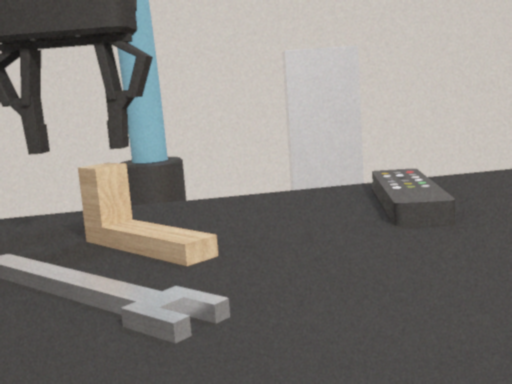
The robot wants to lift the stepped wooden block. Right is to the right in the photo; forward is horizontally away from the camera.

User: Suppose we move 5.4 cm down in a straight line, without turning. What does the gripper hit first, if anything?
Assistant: The stepped wooden block
